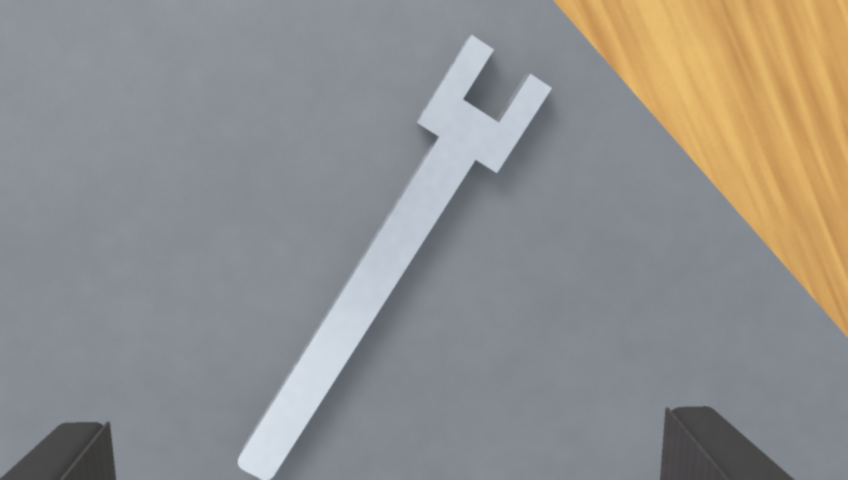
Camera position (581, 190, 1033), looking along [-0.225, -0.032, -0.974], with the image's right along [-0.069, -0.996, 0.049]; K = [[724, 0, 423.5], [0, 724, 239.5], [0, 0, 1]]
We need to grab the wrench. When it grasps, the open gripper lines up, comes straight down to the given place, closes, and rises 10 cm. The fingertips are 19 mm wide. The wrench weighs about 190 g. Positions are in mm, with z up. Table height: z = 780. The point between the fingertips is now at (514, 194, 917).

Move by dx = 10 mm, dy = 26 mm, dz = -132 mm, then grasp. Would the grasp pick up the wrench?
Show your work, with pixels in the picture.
Open fingertips: (173, 249) and (450, 245)
Their height above the table: 5 mm
Way in: clear.
The fingers overlap it by 3 mm from their tips.
Width at the pads: 22 mm
Once gripped, the pads press on it head-on.
Weight: about 190 g
Center of mass: (386, 257), 5 mm horizontally from the middle of where it's gripped
The pads can hold that.
Answer: Yes

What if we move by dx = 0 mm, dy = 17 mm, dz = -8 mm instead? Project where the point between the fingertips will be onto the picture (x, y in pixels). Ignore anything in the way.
(304, 449)

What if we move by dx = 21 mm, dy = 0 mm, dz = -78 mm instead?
(385, 246)

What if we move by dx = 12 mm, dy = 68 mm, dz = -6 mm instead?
(4, 422)

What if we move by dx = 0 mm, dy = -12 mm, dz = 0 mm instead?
(460, 458)
